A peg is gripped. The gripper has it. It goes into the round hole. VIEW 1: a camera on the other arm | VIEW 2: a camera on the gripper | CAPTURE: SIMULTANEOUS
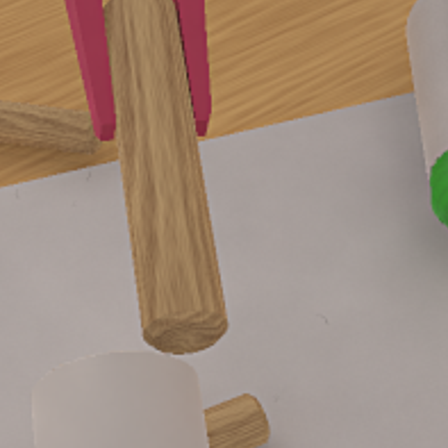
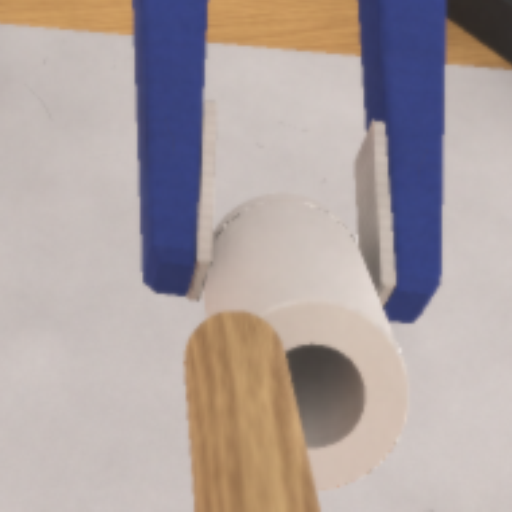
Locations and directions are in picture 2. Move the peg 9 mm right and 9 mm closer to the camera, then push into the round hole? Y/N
No. That move goes the wrong way. Shift the peg 9 mm right and 9 mm farther from the camera. Then slide it straight in.
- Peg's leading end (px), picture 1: (186, 338)
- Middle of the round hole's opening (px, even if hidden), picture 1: (114, 388)
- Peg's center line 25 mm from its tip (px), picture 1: (165, 194)
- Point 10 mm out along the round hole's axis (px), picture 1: (107, 328)
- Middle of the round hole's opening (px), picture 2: (313, 396)
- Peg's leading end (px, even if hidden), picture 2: (233, 355)
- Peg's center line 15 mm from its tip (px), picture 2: (244, 426)
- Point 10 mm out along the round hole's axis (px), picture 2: (325, 443)
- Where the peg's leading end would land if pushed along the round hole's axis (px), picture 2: (231, 340)
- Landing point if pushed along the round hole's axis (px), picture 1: (190, 361)
